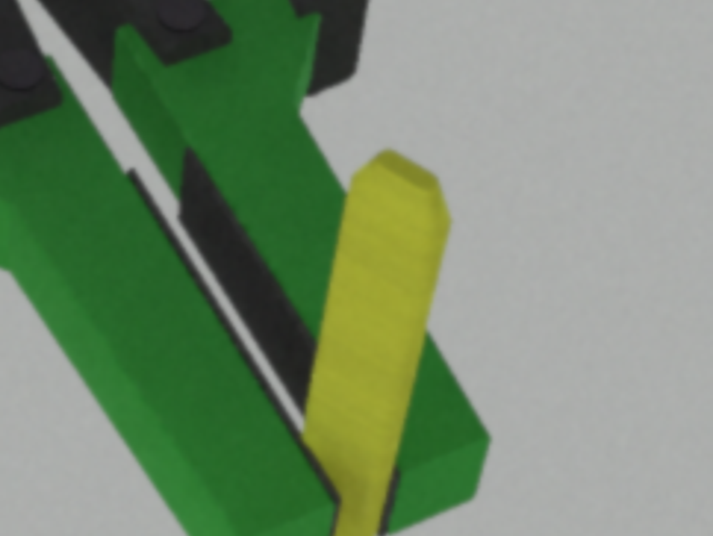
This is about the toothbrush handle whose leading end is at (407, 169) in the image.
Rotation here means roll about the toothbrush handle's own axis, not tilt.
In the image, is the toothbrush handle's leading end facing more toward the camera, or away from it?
Toward

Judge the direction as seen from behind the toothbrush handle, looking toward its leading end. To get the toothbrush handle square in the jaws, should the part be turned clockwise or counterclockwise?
Counterclockwise
